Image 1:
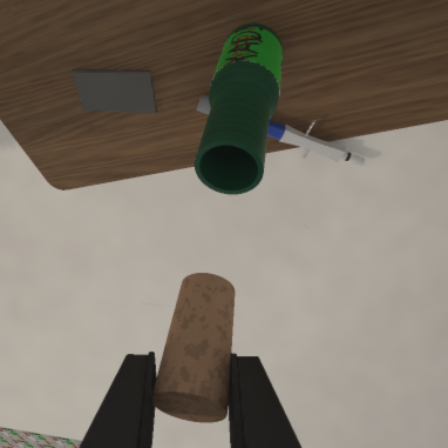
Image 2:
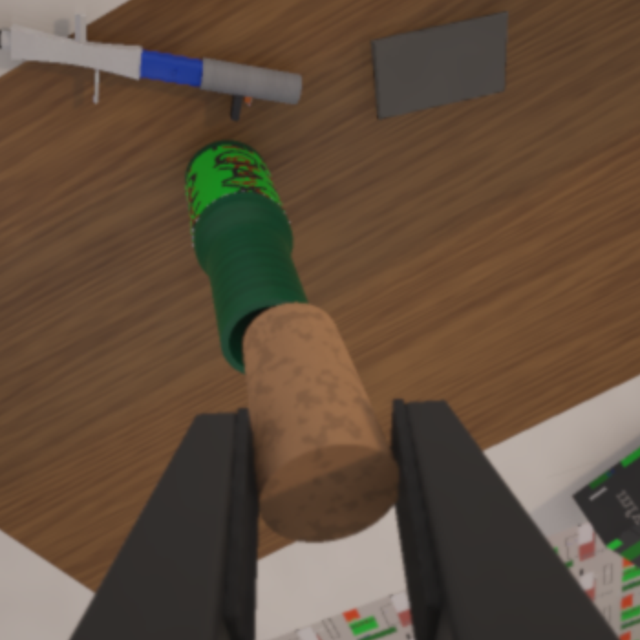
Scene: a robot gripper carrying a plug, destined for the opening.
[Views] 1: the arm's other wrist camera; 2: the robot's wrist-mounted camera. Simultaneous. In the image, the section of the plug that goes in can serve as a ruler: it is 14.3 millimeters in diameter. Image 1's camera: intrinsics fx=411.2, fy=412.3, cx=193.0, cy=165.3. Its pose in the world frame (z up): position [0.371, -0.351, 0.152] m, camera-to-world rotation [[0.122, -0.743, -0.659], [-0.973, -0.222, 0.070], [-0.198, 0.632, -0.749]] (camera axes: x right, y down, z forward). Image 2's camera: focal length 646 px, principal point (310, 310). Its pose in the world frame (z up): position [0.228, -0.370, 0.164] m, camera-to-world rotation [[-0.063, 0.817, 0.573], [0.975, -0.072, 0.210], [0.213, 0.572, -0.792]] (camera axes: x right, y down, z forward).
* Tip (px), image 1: (208, 288)
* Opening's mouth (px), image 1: (228, 169)
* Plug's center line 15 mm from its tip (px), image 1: (198, 349)
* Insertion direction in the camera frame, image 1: [0.20, -0.63, 0.75]
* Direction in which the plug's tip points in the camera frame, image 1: [0.17, -0.65, 0.74]
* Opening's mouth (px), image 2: (270, 340)
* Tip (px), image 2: (291, 343)
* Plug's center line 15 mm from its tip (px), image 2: (311, 418)
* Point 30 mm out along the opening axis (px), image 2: (303, 464)
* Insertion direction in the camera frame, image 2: [-0.21, -0.57, 0.79]
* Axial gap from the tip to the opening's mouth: 24.1 mm
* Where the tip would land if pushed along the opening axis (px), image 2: (263, 254)
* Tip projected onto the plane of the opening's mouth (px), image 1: (222, 216)
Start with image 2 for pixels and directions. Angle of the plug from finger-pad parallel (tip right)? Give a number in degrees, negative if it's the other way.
-9
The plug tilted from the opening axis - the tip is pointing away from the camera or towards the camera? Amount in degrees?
2 degrees away
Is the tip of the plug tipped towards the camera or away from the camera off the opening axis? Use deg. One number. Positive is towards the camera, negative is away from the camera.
-2
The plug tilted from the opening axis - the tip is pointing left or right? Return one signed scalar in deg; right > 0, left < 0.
1
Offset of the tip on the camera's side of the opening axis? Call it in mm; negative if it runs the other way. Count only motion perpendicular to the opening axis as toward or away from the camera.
18.0
